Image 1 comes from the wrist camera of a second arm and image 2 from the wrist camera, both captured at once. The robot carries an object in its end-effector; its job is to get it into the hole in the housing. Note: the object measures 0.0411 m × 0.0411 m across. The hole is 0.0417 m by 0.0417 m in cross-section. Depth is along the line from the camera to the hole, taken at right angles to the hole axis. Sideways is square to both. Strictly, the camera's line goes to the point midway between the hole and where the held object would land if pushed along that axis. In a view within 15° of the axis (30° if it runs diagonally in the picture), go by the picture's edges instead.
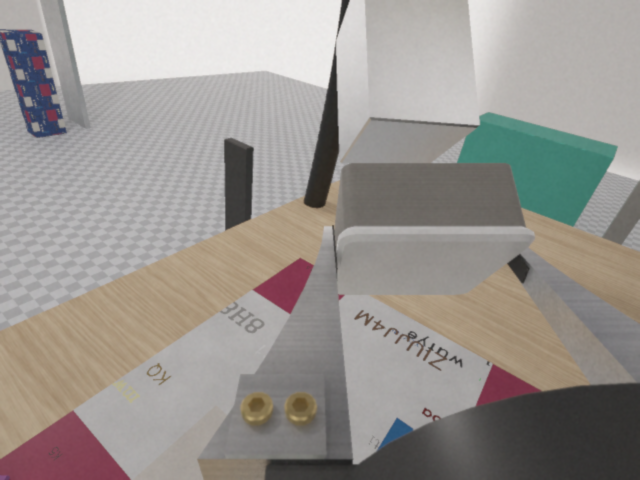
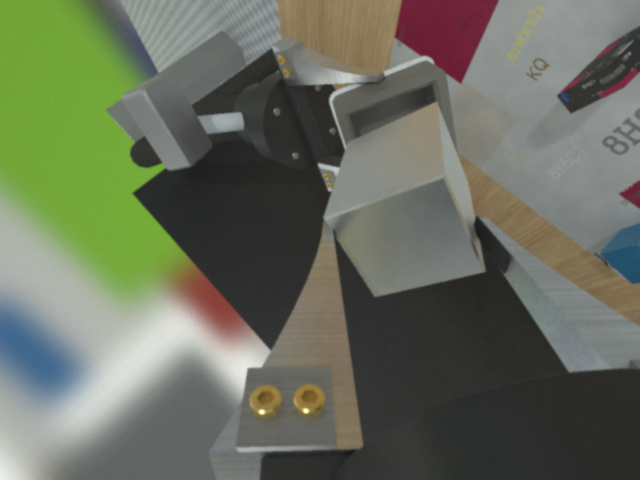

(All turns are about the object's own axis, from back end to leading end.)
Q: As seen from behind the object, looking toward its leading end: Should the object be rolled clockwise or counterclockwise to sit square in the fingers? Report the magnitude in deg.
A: 31 degrees clockwise

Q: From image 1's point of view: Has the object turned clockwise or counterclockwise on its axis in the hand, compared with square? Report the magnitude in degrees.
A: 31 degrees clockwise

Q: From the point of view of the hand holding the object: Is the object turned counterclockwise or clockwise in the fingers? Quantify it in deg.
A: 31 degrees counterclockwise

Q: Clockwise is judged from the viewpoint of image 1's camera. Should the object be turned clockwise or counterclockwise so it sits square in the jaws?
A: counterclockwise

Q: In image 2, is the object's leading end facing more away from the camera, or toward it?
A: away
